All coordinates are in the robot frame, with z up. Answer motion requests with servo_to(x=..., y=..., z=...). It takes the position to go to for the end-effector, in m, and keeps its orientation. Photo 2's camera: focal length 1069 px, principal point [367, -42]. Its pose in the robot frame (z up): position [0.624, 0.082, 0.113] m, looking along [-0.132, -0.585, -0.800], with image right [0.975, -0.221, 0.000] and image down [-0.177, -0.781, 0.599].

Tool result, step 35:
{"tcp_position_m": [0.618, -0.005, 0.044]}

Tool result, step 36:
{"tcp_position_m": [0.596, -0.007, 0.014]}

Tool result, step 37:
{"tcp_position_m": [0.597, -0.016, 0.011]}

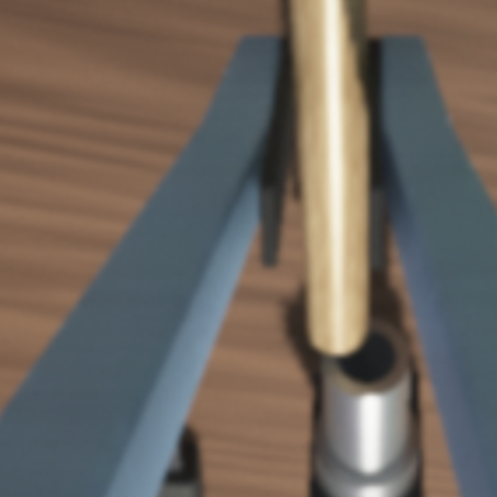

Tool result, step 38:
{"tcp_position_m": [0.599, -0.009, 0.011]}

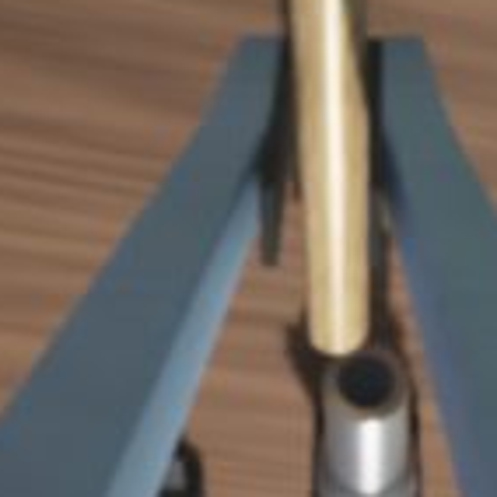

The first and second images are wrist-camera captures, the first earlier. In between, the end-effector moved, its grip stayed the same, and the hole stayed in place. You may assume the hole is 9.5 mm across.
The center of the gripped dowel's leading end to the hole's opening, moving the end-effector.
servo_to(x=0.601, y=-0.020, z=0.013)
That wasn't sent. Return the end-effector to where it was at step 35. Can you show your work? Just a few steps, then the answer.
Now at [0.599, -0.009, 0.011]
Move by [0.019, 0.004, 0.033]
x: 0.599 + 0.019 = 0.618
y: -0.009 + 0.004 = -0.005
z: 0.011 + 0.033 = 0.044
=> servo_to(x=0.618, y=-0.005, z=0.044)
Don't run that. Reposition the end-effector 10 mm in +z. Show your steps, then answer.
Now at [0.599, -0.009, 0.011]
Move by [0.000, 0.000, 0.010]
x: 0.599 + 0.000 = 0.599
y: -0.009 + 0.000 = -0.009
z: 0.011 + 0.010 = 0.021
=> servo_to(x=0.599, y=-0.009, z=0.021)
